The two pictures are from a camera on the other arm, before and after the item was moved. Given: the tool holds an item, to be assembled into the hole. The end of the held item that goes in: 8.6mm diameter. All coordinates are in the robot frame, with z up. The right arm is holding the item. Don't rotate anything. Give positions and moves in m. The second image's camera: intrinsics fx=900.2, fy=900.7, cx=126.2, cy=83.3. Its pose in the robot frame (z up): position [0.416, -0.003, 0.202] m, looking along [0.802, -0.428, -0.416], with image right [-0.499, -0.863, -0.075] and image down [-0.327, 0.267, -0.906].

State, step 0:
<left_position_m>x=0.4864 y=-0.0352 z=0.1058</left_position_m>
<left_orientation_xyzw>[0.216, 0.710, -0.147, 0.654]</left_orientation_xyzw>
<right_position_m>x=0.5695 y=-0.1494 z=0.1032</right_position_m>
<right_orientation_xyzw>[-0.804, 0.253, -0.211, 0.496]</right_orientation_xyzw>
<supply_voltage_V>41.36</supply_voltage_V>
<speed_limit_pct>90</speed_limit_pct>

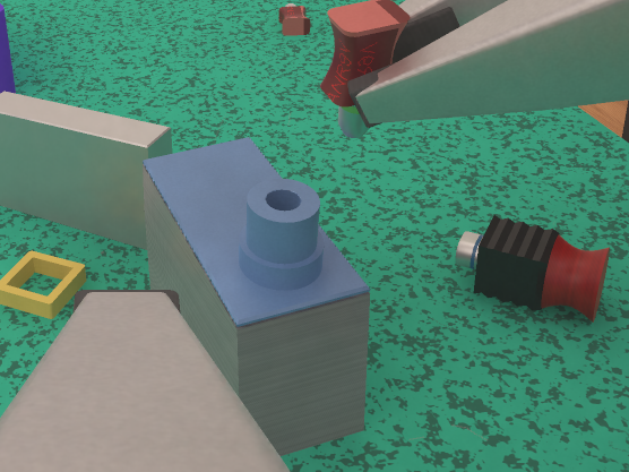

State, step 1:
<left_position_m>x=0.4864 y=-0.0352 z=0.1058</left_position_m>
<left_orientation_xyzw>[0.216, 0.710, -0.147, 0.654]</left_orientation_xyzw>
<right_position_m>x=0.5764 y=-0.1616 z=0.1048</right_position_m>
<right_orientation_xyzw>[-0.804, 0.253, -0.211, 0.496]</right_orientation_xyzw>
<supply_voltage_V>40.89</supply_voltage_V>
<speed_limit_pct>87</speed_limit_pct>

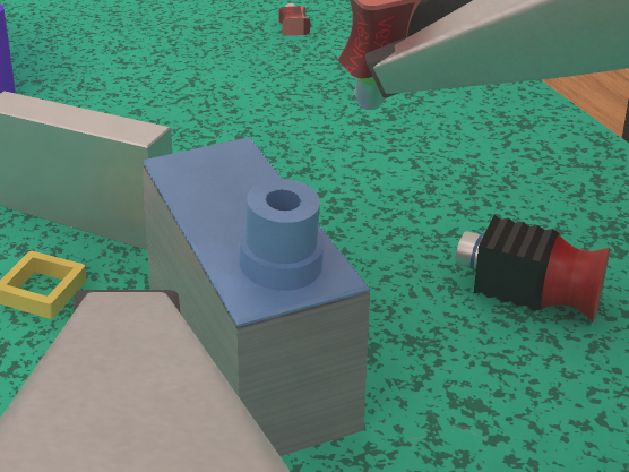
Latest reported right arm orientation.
[-0.804, 0.253, -0.211, 0.496]

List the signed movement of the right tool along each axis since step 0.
x=0.0069 y=-0.0122 z=0.0016

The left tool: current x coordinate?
0.4864 m

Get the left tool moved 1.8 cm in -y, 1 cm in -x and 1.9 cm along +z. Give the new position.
x=0.4764 y=-0.0532 z=0.1248
